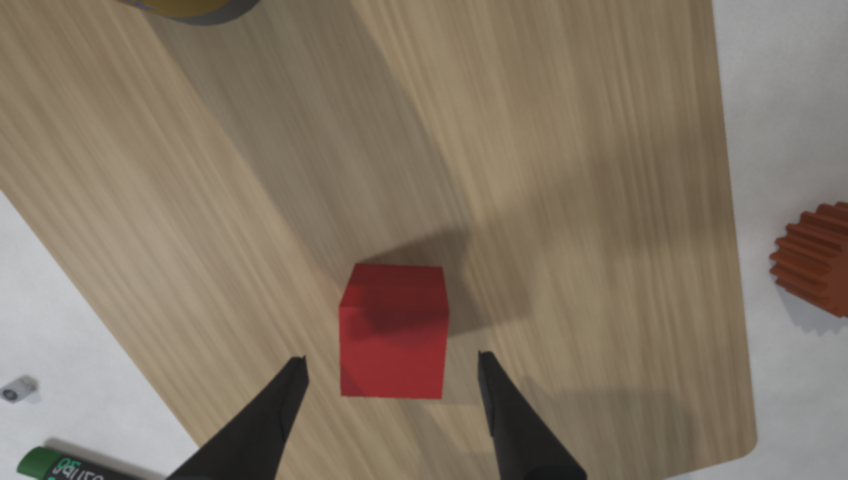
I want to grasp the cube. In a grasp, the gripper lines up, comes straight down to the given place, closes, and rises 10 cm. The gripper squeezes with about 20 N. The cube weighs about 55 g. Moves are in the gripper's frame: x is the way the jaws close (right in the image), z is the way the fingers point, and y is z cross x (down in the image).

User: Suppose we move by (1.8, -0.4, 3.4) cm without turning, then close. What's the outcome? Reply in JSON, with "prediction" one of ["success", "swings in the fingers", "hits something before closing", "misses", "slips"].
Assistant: {"prediction": "hits something before closing"}

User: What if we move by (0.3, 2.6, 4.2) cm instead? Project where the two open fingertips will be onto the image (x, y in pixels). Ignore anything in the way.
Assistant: (346, 355) and (469, 352)
